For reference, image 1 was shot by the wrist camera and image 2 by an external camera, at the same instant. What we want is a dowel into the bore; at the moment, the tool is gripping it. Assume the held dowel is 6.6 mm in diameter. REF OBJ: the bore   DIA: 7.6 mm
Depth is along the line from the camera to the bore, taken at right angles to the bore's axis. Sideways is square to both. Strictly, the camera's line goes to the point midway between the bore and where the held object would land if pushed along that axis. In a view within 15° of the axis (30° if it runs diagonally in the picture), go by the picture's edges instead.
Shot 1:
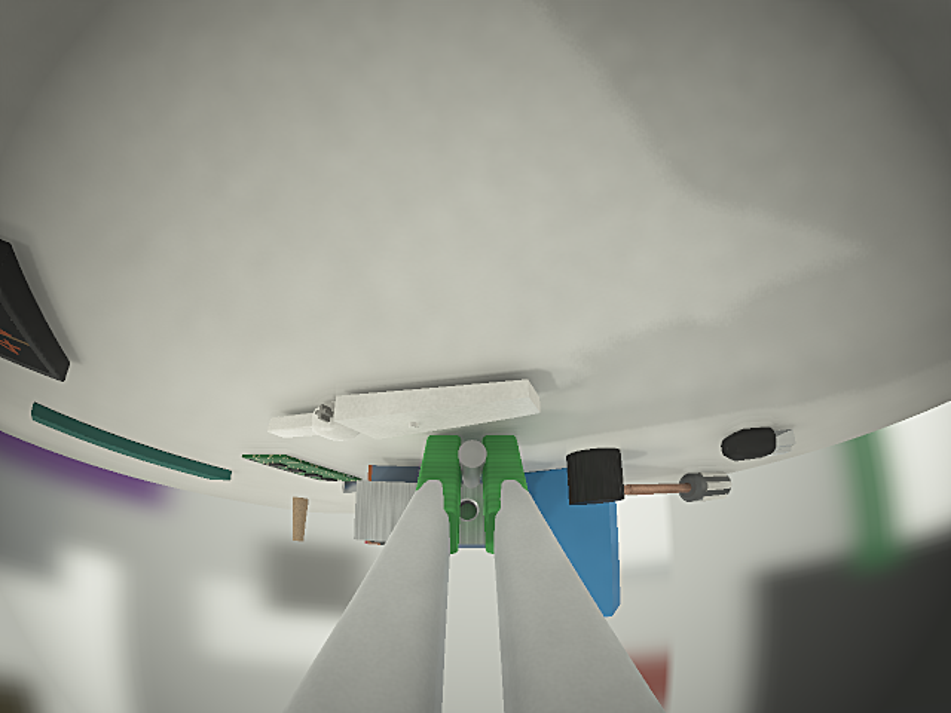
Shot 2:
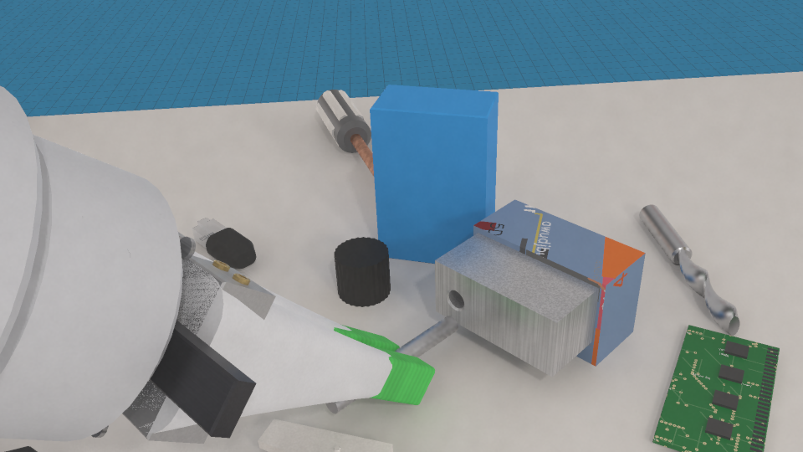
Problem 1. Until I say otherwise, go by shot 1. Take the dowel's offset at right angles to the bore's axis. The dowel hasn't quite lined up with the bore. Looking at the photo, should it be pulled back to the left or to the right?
It should be pulled back to the left.
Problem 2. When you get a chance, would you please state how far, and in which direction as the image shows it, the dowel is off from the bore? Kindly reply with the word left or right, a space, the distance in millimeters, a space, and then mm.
right 1.6 mm
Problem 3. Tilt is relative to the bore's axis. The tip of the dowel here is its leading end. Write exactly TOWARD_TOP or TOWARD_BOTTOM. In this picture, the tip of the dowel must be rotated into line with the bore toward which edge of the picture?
TOWARD_BOTTOM
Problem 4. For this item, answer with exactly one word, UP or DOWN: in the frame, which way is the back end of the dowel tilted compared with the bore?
DOWN
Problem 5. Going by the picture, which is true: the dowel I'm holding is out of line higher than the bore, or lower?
higher
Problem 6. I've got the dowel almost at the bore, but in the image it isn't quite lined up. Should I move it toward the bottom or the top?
bottom
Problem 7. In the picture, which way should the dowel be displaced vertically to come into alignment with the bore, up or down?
Down
